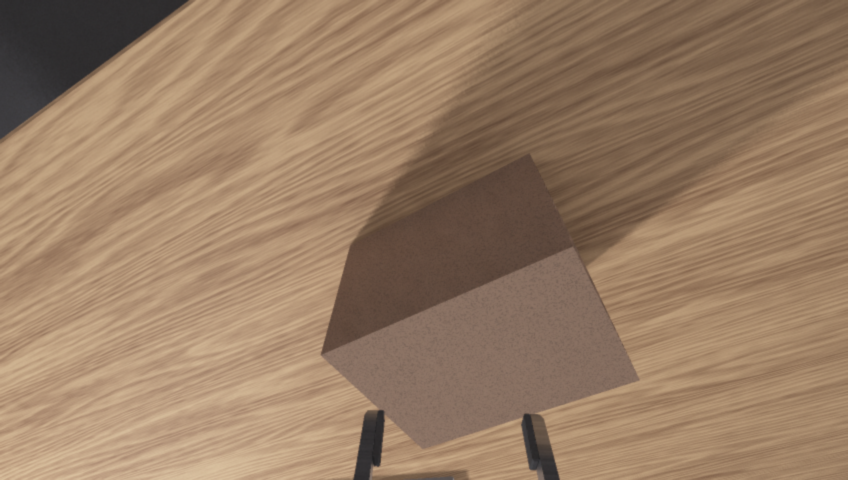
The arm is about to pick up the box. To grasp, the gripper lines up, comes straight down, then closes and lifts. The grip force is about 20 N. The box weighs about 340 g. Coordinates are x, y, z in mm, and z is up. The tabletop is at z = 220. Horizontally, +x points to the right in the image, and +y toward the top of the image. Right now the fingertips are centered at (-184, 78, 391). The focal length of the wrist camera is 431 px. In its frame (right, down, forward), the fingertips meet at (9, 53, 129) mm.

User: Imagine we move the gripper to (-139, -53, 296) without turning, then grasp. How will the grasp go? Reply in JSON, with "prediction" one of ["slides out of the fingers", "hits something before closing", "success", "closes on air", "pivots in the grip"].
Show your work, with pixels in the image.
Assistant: Open fingertips: (476, 403) and (539, 405)
Their height above the table: 76 mm
Way in: a finger hits the box at (472, 432).
Answer: {"prediction": "hits something before closing"}

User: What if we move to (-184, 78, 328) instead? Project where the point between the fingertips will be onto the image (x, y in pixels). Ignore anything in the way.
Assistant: (447, 279)

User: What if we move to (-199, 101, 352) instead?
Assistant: (405, 272)

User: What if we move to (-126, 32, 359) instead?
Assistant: (582, 412)

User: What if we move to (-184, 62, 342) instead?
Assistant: (446, 332)

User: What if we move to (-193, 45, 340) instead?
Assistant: (423, 355)

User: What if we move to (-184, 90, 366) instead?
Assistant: (451, 325)

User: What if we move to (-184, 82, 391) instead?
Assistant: (453, 408)

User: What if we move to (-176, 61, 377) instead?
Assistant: (470, 409)
